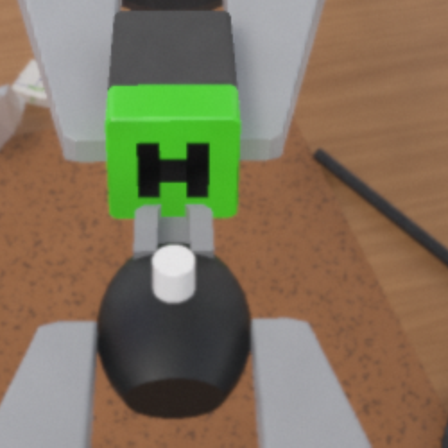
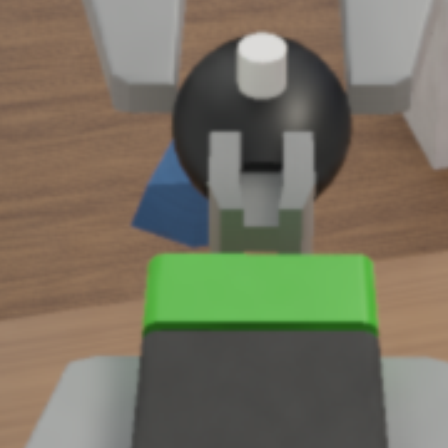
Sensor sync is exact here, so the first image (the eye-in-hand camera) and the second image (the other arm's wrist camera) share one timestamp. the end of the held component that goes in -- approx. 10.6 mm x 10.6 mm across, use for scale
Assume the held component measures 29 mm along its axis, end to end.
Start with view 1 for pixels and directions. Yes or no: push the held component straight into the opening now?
Yes. It's lined up and straight, so push it straight in.
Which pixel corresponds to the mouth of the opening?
(173, 170)
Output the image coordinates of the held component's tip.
(173, 225)
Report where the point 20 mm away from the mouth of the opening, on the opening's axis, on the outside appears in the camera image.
(173, 267)
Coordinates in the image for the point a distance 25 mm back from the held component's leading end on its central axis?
(174, 369)
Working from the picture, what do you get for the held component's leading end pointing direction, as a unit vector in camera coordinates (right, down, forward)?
[-0.03, -0.54, 0.84]
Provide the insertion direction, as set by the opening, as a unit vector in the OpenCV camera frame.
[-0.03, -0.54, 0.84]
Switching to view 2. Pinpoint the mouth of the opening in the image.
(260, 330)
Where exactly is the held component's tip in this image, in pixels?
(261, 239)
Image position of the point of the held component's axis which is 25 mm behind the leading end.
(262, 83)
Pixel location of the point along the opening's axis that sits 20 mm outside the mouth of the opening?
(261, 184)
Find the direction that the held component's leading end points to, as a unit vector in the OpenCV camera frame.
[0.01, 0.53, -0.85]
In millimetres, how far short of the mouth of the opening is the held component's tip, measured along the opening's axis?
11.9 mm
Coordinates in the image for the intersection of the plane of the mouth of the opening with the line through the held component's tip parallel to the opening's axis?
(260, 330)
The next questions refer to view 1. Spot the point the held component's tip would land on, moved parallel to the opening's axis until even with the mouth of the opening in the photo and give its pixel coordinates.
(173, 170)
